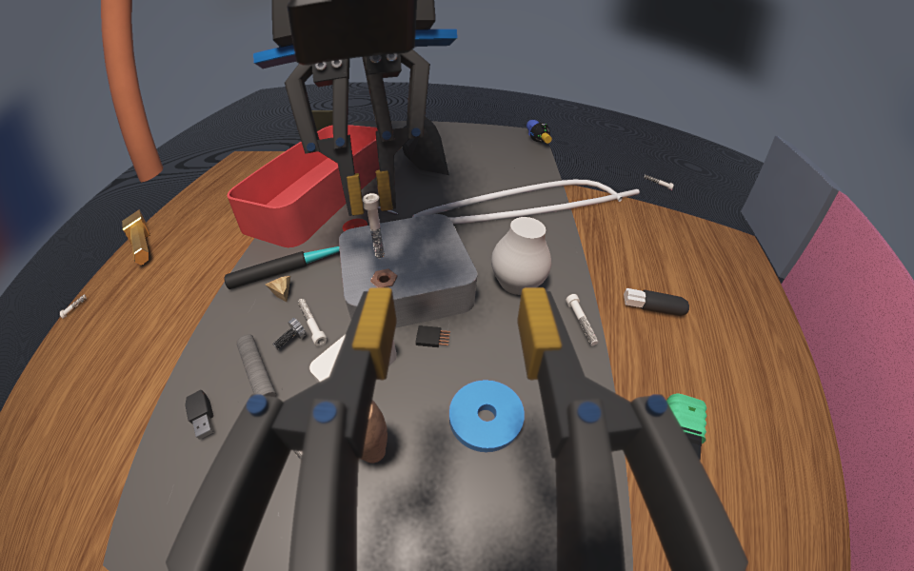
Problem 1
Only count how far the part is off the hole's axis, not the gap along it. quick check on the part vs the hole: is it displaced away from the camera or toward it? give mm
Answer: away from the camera, 2 mm

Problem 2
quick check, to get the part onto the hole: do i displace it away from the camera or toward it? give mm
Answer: toward the camera, 2 mm

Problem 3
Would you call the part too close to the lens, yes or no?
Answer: No
